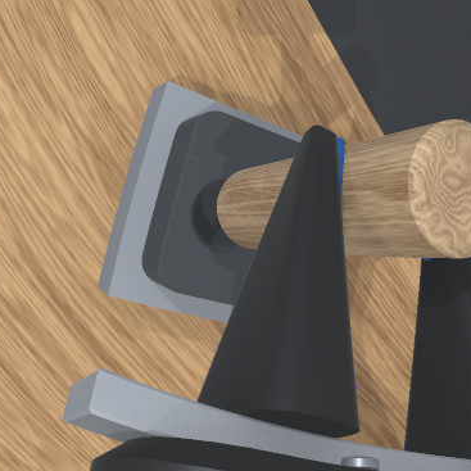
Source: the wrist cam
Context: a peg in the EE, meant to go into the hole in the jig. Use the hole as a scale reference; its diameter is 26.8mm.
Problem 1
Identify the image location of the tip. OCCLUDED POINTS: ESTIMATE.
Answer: (252,208)
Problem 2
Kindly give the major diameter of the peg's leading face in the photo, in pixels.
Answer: 68 px
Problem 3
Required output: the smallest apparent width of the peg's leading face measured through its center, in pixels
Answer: 62 px
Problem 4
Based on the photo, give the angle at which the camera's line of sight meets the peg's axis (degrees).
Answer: 24°
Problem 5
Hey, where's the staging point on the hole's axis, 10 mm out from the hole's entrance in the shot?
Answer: (236,217)
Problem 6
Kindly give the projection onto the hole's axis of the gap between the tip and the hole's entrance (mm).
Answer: 43.5 mm
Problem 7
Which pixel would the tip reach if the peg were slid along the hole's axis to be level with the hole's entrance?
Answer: (204,206)
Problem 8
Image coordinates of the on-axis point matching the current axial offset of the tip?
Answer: (277,220)
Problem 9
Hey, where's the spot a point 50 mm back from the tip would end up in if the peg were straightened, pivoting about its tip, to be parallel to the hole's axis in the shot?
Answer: (339,211)
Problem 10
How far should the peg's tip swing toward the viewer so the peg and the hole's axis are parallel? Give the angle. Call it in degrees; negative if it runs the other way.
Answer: +3
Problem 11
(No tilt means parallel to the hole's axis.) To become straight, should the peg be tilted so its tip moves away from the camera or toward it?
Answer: It should be tilted so its tip moves toward the camera.
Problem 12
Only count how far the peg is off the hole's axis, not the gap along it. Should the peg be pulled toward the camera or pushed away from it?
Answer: pushed
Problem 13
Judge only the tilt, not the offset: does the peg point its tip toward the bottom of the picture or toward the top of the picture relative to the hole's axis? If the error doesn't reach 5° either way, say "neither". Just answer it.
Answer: neither
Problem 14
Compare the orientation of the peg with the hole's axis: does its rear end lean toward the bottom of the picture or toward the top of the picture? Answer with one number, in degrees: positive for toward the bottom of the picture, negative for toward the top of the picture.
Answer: -2
